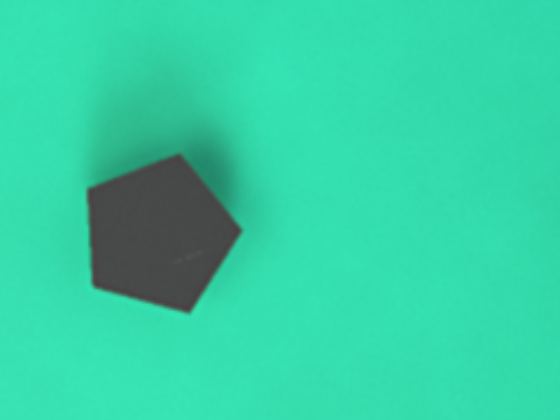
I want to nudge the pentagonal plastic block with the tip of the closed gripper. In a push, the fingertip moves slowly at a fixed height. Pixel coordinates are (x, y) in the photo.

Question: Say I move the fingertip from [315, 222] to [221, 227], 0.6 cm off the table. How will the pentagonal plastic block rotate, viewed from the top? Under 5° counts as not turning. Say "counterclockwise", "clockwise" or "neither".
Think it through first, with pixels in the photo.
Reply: In the photo, it goes mostly left.
The center of mass is at [156, 233].
The push's line passes through the center of mass.
Pushing left, through the center of mass, slides it with almost no turn.
Answer: neither
